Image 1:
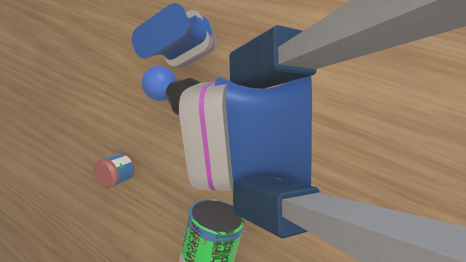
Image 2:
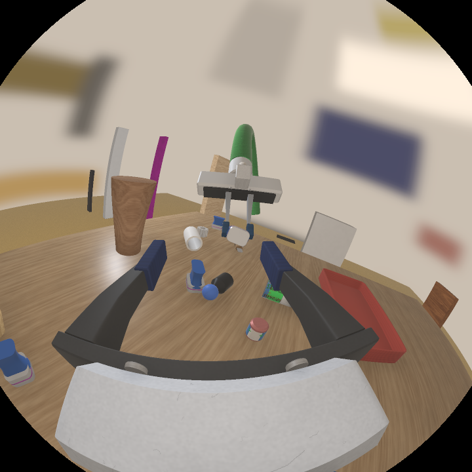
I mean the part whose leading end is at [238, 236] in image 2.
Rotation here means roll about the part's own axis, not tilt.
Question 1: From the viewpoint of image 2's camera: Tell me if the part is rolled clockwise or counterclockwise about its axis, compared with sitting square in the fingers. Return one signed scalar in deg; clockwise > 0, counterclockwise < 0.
18

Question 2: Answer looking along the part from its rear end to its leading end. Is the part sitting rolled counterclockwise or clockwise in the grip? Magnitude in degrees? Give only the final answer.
counterclockwise, 18°

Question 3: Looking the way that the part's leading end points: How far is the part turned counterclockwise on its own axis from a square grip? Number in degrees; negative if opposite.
18
